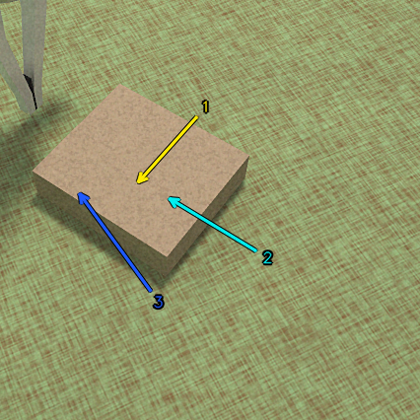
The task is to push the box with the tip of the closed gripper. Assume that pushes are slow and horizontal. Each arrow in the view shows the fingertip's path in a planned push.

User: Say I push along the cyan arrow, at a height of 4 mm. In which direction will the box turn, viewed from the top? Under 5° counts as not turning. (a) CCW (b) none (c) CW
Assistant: b
